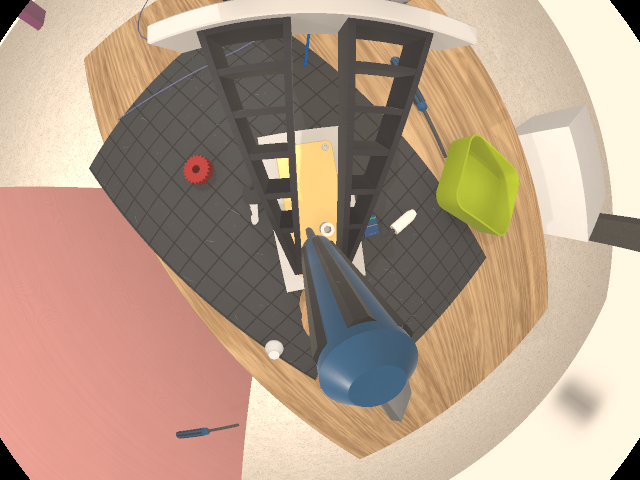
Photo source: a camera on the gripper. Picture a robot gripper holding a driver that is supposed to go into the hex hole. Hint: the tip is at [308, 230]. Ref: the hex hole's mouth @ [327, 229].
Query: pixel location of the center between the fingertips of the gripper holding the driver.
[320, 262]

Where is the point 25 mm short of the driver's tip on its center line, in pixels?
[311, 236]

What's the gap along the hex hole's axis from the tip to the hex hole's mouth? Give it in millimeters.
Can't tell exactly from nearly end-on: probably 0 to 12 mm. A side view would settle it.

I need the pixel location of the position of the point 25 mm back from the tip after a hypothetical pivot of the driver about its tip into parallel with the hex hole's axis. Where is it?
[313, 235]

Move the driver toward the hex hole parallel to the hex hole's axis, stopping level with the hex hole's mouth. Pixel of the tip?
[308, 230]

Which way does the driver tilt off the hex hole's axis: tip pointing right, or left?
Right

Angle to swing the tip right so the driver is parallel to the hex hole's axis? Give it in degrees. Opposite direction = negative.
-3

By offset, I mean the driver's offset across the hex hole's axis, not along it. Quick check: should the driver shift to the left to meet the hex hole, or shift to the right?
It should shift to the right.

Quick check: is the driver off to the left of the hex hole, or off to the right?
It's off to the left.

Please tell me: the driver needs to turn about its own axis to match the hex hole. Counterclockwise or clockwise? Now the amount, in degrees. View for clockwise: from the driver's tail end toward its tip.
Unclear from this view: probably between 10 degrees clockwise and 23 degrees counterclockwise. A closer look or another angle would help.
